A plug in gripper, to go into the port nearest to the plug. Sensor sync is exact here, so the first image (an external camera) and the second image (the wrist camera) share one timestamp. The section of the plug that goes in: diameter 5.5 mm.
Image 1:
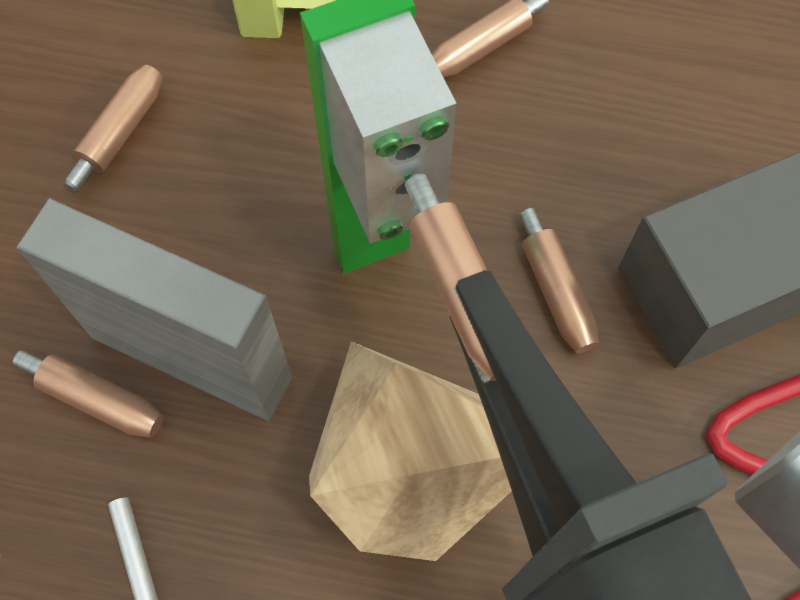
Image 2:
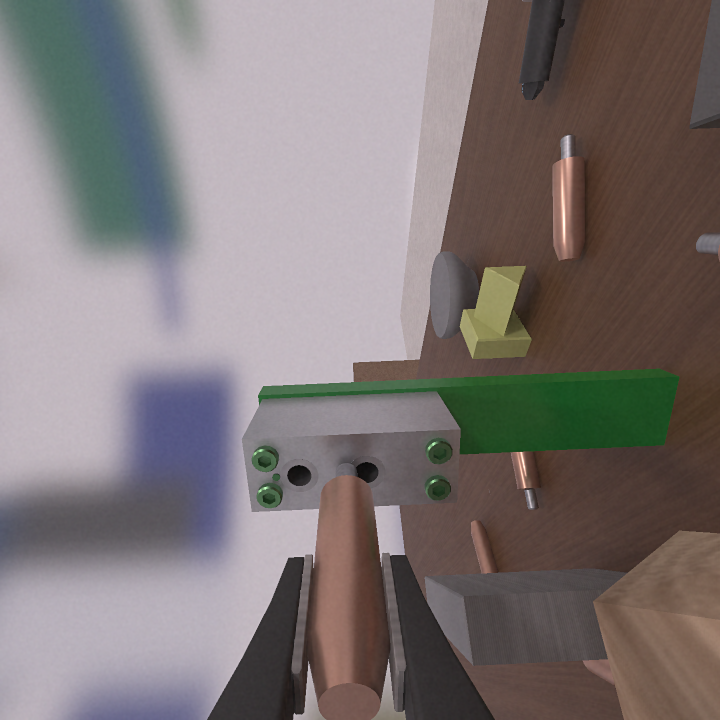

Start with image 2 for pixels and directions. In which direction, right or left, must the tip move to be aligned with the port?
Right

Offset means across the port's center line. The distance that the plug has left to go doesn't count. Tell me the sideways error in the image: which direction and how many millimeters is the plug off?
Left, 5.1 mm

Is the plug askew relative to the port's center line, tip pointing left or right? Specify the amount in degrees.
0°

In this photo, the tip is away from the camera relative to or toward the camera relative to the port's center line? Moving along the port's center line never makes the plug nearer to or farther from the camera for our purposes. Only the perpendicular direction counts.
Toward

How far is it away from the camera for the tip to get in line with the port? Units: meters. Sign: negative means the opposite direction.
+0.0014
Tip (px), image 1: (414, 178)
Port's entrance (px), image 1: (407, 187)
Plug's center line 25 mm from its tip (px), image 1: (457, 268)
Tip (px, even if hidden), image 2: (346, 470)
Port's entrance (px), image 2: (366, 472)
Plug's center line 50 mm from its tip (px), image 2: (349, 688)
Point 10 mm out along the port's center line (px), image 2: (368, 497)
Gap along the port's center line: 0.0008 m
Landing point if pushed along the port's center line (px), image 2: (346, 469)
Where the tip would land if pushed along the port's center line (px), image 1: (412, 175)
